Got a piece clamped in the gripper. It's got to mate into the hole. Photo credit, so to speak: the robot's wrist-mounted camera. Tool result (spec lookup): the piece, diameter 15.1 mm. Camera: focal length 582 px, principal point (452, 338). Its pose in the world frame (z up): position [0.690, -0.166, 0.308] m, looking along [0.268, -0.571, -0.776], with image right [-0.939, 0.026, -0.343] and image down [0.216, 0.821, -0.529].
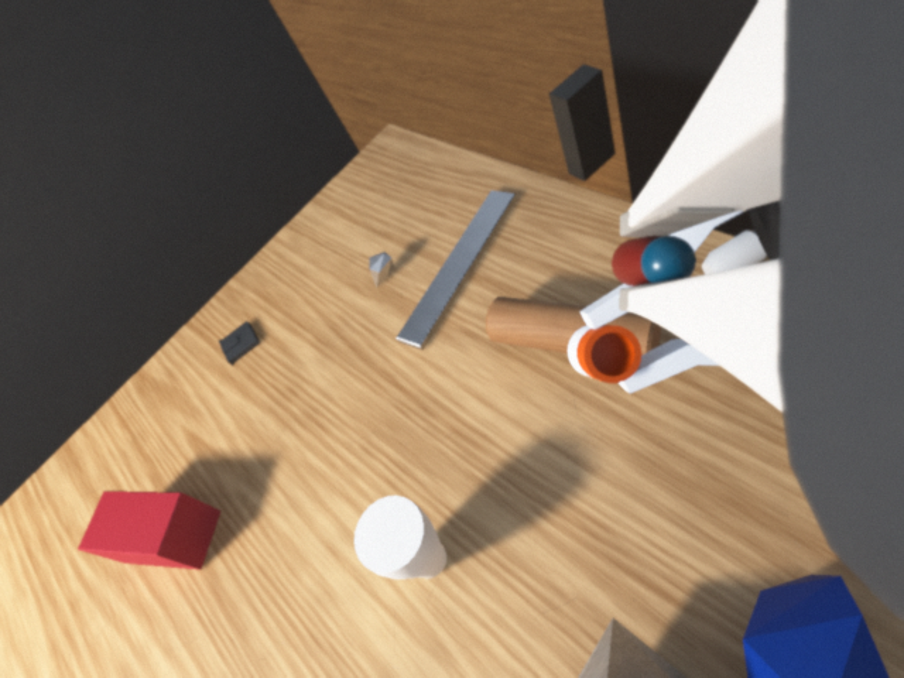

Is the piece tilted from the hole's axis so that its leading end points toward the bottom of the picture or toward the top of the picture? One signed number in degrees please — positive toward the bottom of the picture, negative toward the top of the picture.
-5

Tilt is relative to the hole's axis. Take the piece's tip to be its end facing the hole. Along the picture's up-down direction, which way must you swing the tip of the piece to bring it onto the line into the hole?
Downward

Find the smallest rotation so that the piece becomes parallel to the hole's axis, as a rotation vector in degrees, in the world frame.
[4, -4, 4]

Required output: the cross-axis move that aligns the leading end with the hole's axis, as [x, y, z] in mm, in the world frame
[6.0, 24.7, -17.6]

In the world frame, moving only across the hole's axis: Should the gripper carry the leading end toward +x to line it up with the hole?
Yes

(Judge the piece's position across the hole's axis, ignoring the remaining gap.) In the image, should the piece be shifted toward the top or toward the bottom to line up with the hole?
Toward the bottom

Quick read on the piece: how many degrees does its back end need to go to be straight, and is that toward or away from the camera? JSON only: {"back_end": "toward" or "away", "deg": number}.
{"back_end": "away", "deg": 5}
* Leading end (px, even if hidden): (635, 262)
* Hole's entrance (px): (612, 354)
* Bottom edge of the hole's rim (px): (613, 376)
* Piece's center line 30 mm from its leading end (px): (665, 261)
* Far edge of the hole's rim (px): (634, 353)
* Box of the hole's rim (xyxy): [591, 332, 634, 376]
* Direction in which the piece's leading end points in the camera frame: [0.05, -0.12, 0.99]
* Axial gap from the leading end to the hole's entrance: 25.6 mm
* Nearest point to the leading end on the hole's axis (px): (637, 359)
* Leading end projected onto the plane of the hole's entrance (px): (610, 269)
